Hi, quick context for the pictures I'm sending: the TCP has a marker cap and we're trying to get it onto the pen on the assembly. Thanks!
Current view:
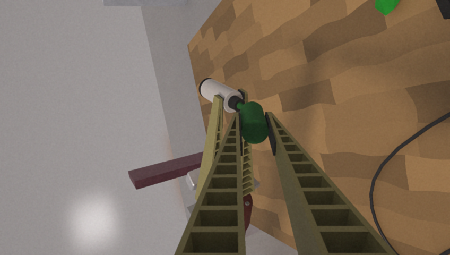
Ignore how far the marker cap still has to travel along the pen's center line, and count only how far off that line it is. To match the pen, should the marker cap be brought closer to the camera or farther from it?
Farther
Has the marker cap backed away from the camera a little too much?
No
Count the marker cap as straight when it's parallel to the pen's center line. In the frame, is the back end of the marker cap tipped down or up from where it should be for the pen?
down
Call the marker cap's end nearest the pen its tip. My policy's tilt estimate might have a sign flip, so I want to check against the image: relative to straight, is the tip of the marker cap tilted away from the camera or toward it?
The tip is tilted away from the camera.
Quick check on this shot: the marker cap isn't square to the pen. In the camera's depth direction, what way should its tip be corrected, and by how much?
Toward the camera, 29°
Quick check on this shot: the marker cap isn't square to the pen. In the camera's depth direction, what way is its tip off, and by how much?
Away from the camera, 29°
